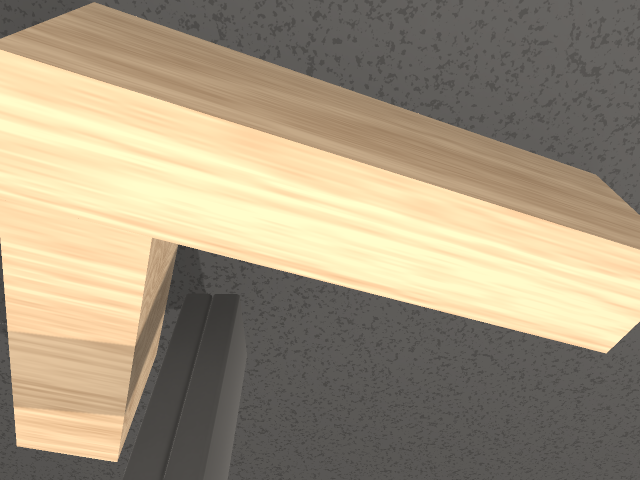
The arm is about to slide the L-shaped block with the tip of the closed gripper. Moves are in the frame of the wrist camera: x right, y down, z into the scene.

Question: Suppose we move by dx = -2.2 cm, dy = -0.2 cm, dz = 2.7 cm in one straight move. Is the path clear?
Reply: No
